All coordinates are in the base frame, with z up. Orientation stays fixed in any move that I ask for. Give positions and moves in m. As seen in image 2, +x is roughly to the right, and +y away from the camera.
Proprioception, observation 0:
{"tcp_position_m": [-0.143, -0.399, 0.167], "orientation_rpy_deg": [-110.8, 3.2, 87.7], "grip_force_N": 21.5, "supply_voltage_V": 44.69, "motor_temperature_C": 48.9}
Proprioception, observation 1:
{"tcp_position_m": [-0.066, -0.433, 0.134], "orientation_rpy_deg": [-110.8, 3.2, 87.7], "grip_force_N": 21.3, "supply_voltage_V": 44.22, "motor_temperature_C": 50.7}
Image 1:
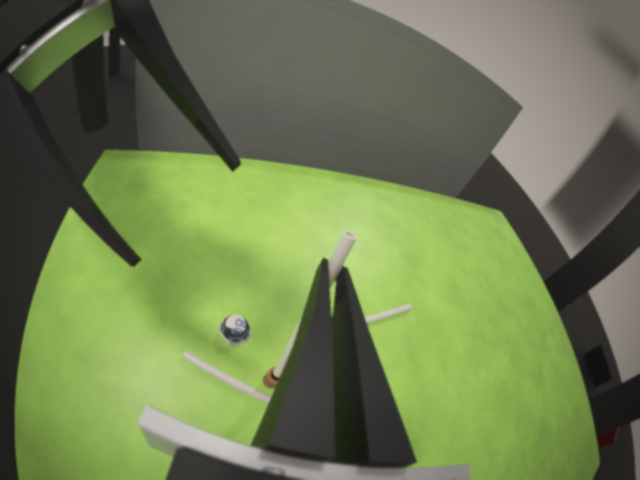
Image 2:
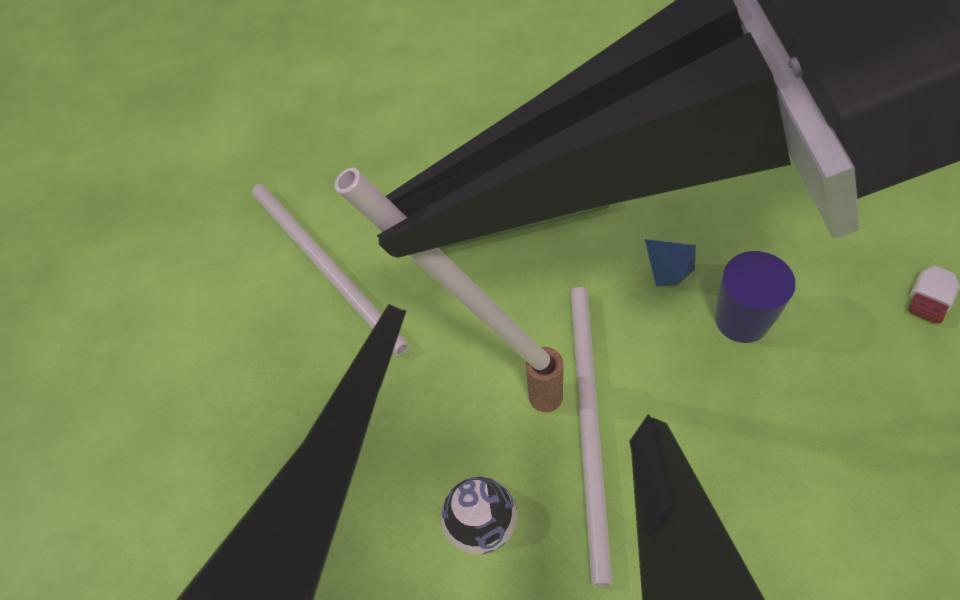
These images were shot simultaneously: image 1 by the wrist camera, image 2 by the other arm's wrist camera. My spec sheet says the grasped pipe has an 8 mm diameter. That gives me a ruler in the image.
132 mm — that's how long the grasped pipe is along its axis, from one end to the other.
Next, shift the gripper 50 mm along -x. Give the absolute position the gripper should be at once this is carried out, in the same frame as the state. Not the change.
[-0.116, -0.433, 0.134]
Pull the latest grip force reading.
21.3 N
